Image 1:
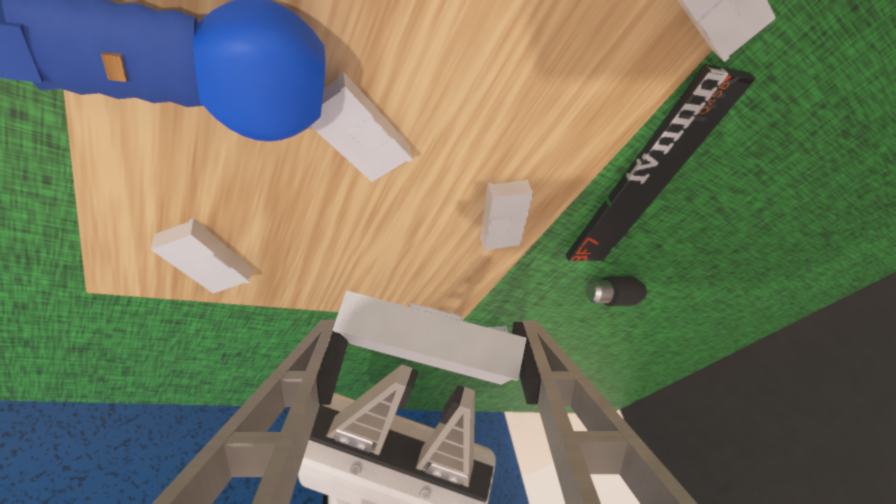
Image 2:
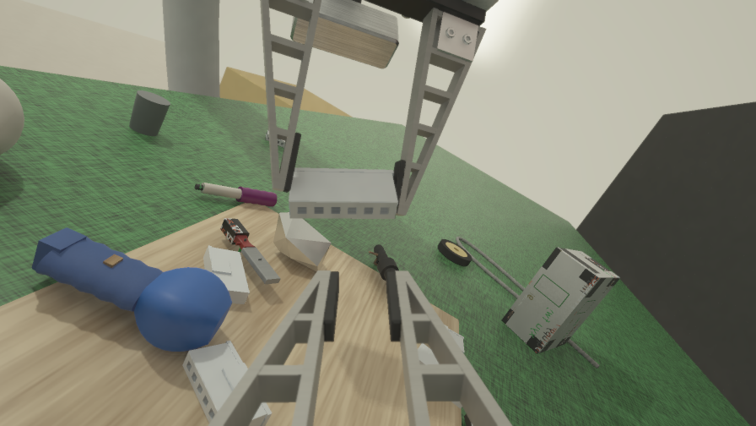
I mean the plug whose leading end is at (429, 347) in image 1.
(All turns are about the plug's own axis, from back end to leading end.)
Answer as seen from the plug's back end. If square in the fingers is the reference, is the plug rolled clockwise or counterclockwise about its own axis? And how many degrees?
15° clockwise
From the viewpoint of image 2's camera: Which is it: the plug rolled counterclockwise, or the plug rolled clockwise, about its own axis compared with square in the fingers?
counterclockwise
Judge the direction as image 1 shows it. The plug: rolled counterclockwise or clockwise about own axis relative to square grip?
clockwise
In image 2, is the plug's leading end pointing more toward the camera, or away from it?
toward
